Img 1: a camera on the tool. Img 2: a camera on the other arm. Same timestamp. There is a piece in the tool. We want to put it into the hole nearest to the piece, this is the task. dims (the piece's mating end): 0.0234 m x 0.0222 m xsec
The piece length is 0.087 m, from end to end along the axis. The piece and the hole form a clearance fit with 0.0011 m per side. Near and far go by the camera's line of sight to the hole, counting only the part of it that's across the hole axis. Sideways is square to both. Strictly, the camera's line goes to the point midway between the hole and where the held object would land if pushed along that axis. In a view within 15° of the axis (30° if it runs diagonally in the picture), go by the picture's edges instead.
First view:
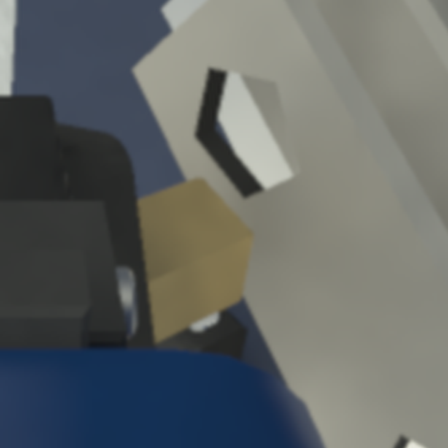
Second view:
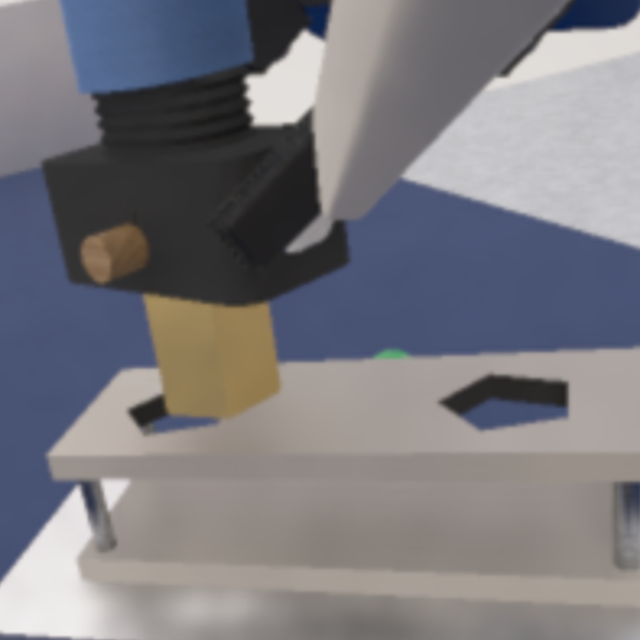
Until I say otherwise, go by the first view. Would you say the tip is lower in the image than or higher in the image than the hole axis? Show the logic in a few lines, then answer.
Tip at x=209, y=237, hole at x=242, y=131
Gap along the axis ≈ 8.2 mm
Pushed straight in, it lands at x=241, y=223
Its miss has a component of 84.4 px down in the image
Scale that way ≈ 5.43 px/mm
Offset = 84.4 / 5.43 = 15.5 mm
Final answer: lower
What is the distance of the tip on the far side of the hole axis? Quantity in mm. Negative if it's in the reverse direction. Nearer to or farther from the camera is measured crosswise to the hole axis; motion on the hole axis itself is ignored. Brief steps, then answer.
The first view: tip at x=209, y=237, hole at x=242, y=131
The second view: tip at x=222, y=397, hole at x=181, y=408
Let g be the gap along the axis, d the offset away from the first view's camera, and s the offset downward in the first view
s ≈ 15.6 mm
In the first view it looks 12.9 mm out along the axis: 0.74 g + 0.67 d - 0.05 s = 12.9
In the second view it looks 0.5 mm out along the axis: 0.91 g - 0.37 d - 0.19 s = 0.5
Solving: g = 8.4 mm, d = 11.2 mm
Final answer: 11.2
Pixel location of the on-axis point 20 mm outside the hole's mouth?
x=159, y=162
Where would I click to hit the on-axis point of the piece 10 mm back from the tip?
x=170, y=254
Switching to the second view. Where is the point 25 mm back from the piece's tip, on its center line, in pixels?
x=201, y=281
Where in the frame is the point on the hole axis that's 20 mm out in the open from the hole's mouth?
x=164, y=326
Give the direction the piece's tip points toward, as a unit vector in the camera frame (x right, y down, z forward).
[0.19, 0.90, 0.40]
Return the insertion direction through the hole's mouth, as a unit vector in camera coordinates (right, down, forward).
[0.19, 0.88, 0.43]
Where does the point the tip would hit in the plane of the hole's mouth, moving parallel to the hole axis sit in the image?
x=229, y=432
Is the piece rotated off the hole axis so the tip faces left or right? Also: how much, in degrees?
0°
